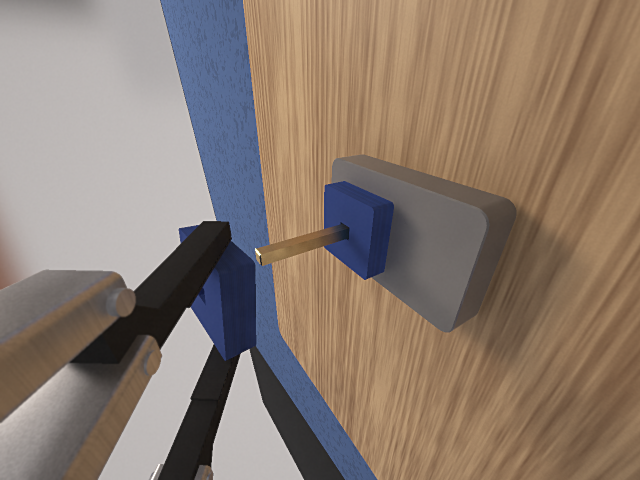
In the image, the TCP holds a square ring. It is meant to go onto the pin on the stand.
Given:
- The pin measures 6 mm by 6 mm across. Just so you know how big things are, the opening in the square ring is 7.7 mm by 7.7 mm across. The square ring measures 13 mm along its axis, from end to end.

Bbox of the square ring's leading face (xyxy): [209, 221, 256, 347]
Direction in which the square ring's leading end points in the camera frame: [0.75, -0.23, 0.61]

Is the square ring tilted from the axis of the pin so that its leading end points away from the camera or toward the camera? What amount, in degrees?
Away, 10°
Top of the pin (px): (257, 257)
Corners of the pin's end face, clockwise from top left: (255, 250), (259, 255), (260, 264), (256, 259)
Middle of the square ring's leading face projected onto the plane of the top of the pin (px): (263, 272)
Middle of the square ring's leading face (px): (232, 282)

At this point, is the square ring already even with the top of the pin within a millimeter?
No
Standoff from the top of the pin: 14.0 mm
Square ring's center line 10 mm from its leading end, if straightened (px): (207, 290)

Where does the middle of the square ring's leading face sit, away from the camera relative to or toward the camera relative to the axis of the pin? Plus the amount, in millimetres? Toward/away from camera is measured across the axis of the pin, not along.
Toward, 2.1 mm
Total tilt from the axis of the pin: 10°
